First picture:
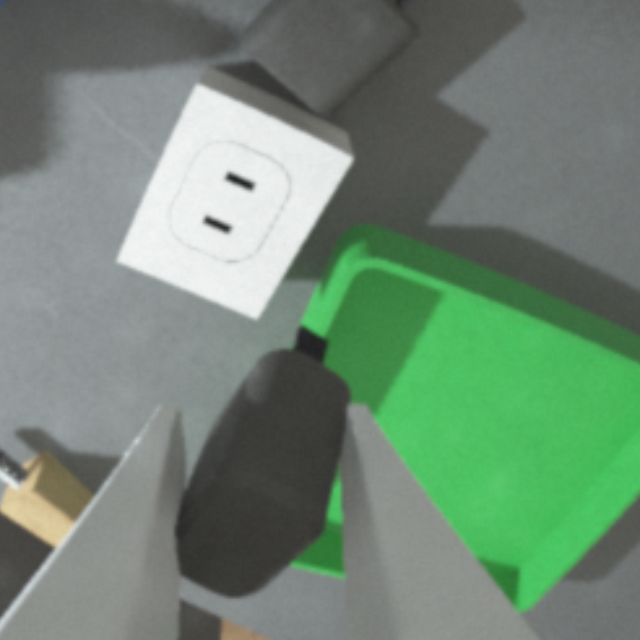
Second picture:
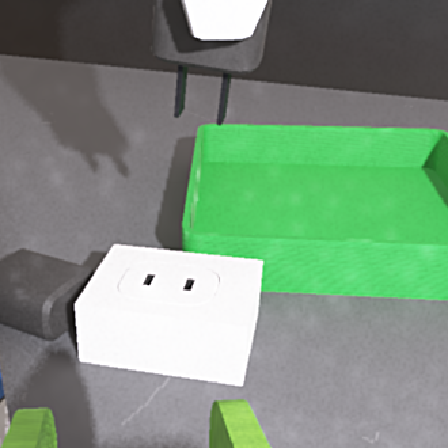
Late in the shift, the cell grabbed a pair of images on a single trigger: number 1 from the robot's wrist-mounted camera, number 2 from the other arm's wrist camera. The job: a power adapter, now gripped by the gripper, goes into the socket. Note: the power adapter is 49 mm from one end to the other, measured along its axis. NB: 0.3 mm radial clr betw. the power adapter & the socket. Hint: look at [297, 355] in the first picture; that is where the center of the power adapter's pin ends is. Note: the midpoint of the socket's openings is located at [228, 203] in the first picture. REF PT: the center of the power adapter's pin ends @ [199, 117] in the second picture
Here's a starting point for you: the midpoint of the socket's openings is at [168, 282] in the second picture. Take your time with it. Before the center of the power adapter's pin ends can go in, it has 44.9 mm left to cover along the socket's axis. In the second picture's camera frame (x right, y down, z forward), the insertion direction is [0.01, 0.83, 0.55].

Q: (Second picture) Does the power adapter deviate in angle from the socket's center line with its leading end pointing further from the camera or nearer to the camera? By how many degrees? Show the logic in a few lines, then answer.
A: Leading end at [199, 117]
20 mm back along its center line: [207, 49]
If it were straight, that would be at [202, 45]
The difference has a component of 2.6 px nearer to the camera
At about 0.75 px/mm, that's 2.6 / 0.75 = 3.5 mm
Its back end leans asin(3.5 / 20) = 10° that way, so its leading end points further from the camera
Answer: further, 10°
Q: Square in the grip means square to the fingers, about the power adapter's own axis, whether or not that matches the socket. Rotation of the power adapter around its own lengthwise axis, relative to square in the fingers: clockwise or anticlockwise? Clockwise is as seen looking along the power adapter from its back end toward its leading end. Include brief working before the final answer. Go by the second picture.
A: Across its leading end, its midline runs from [176, 113] to [223, 122]
Square in the fingers, that would run from [176, 118] to [223, 116]
So it's rolled about 29° clockwise
Answer: clockwise
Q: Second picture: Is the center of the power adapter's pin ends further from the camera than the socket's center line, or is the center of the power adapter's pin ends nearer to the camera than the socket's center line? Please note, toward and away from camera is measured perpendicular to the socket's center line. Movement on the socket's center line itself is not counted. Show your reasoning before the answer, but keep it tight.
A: The second picture: leading end at [199, 117], socket at [168, 282]
The first picture: leading end at [297, 355], socket at [228, 203]
Let g be the gap along the axis, d the offset away from the second picture's camera, and s the offset to the right in the second picture
s ≈ 8.2 mm
In the second picture it looks 48.3 mm out along the axis: 0.86 g + 0.5 d - 0.01 s = 48.3
In the first picture it looks 18.7 mm across the axis (right is positive): 1.0 d - 0.06 s = 18.7
Solving: g = 45.1 mm, d = 19.2 mm
Answer: further
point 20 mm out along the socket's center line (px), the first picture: [221, 239]
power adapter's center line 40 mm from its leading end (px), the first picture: [249, 505]
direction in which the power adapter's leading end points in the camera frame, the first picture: [0.22, -0.69, 0.69]
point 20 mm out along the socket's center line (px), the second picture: [169, 222]
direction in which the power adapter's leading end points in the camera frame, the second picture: [-0.04, 0.72, 0.69]
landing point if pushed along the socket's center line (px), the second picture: [195, 253]
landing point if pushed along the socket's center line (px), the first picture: [296, 252]
